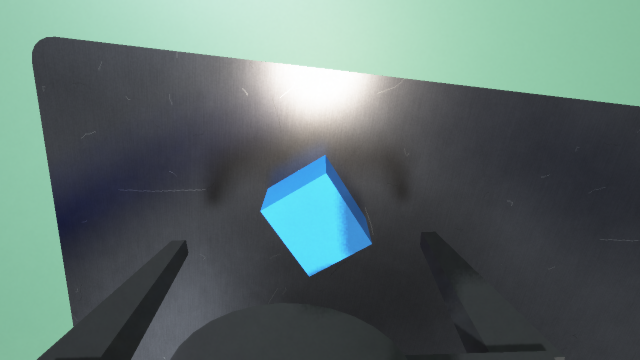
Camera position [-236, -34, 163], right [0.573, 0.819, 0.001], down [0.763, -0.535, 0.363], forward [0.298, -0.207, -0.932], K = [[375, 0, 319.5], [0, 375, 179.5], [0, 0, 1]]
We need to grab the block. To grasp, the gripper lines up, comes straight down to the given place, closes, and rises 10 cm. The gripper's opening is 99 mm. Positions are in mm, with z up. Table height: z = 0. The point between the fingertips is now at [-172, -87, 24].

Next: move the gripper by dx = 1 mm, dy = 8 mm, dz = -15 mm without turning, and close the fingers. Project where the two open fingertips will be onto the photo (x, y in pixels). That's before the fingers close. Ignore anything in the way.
[213, 222] and [429, 214]

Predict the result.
It's held firmly, and lifts cleanly.

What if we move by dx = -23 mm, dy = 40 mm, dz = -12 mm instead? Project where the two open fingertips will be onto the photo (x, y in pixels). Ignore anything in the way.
[230, 143] and [470, 134]

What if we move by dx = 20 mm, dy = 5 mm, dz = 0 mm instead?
[225, 272] and [452, 265]

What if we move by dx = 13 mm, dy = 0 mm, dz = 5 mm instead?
[203, 273] and [438, 265]

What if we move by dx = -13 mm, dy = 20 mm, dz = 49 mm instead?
[152, 270] and [505, 259]

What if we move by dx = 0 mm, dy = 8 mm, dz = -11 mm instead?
[209, 224] and [430, 216]
